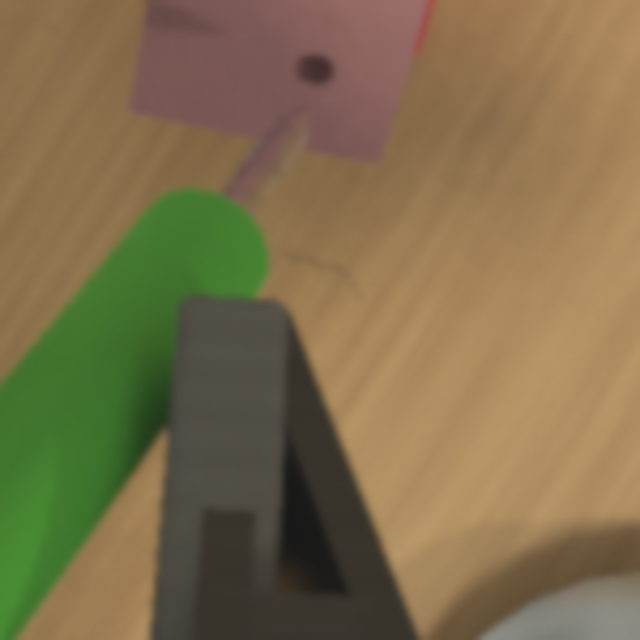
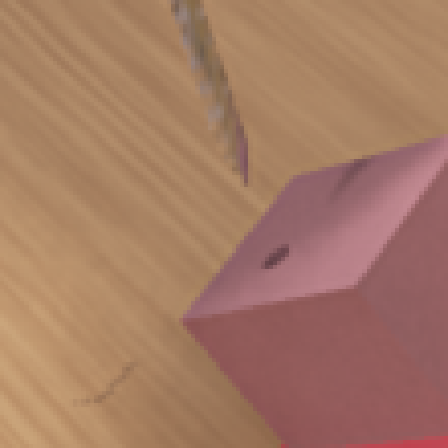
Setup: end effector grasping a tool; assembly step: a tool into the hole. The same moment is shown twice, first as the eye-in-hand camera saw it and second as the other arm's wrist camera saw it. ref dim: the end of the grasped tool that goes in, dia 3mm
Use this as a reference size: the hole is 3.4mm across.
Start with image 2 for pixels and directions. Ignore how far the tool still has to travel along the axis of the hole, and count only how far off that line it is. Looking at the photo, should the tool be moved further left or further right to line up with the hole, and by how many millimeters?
Further left, 2.2 mm

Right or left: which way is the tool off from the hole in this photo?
It's off to the right.

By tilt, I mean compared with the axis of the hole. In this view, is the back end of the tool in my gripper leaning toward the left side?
No

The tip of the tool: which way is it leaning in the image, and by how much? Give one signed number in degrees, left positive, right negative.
19°

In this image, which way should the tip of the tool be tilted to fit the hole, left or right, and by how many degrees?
Right, 19 degrees

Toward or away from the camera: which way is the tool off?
Toward the camera
